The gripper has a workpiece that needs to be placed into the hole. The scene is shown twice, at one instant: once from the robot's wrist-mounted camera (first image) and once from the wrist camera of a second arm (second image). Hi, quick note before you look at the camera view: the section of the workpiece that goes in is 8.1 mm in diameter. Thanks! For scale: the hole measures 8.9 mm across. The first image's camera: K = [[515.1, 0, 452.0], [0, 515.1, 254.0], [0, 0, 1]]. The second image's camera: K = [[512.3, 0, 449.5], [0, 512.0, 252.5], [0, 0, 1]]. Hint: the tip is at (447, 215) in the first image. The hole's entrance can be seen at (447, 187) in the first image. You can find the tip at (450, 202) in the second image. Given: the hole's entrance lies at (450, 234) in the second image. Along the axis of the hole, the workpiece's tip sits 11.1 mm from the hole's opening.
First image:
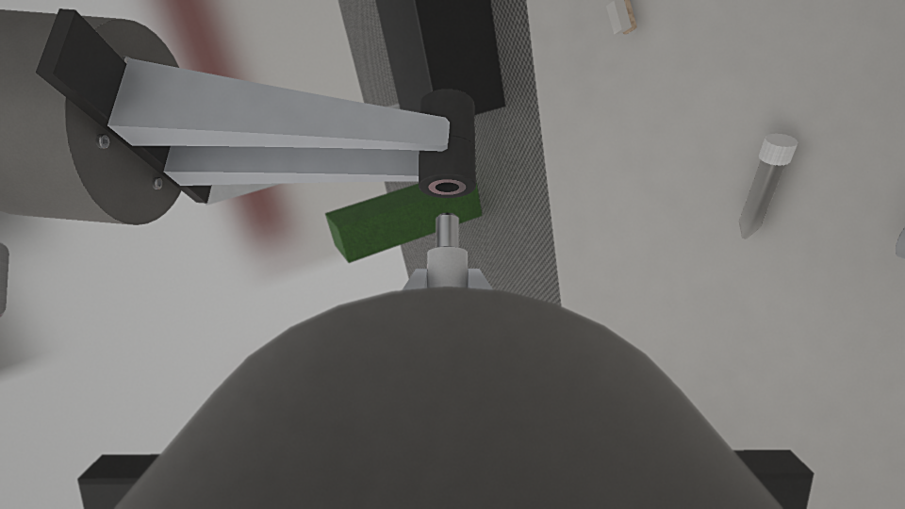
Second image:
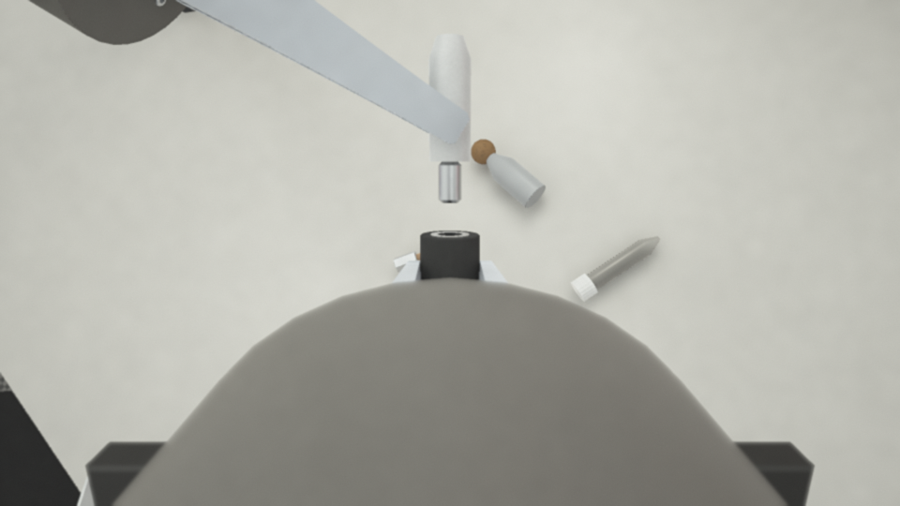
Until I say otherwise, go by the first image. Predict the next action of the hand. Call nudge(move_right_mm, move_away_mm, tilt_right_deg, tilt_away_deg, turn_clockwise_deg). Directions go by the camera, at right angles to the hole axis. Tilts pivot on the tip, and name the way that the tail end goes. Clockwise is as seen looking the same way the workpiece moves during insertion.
nudge(0.0, 0.0, 0, 0, 0)
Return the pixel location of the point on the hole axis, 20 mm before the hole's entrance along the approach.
(447, 239)
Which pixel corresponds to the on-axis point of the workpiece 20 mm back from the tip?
(447, 269)
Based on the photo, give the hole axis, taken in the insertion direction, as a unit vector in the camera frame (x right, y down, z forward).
[-0.01, -0.96, 0.29]
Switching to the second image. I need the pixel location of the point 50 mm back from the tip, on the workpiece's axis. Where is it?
(450, 50)
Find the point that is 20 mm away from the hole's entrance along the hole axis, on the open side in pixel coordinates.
(450, 176)
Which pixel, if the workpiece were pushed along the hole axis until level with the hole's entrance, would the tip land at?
(450, 234)
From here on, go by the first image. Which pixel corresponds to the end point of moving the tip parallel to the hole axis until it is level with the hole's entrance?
(447, 187)
